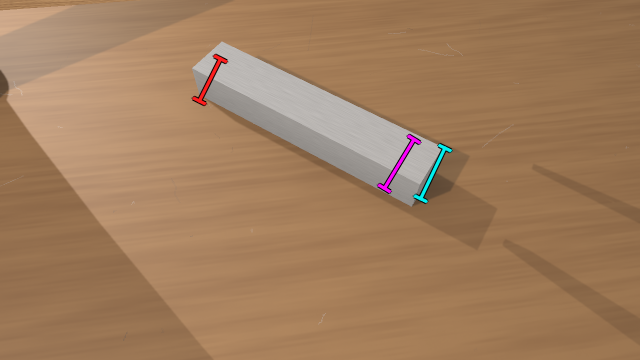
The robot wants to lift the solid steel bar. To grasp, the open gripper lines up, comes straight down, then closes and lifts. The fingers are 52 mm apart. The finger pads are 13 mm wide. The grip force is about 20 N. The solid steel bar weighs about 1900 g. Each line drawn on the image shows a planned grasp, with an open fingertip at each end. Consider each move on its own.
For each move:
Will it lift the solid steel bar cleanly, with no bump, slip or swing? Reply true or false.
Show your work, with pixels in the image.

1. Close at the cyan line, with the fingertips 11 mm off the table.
Open fingertips: [420, 198] and [444, 148]
Way in: a finger hits the solid steel bar at [420, 183].
Answer: false

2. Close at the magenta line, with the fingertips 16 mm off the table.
Open fingertips: [384, 188] and [414, 139]
Way in: clear.
The fingers overlap it by 15 mm from their tips.
Width at the pads: 38 mm
Once gripped, the pads press on it head-on.
Weight: about 1900 g
Center of mass: [310, 118], 80 mm horizontally from the middle of where it's gripped
That's more twist than the pads can resist.
Answer: false
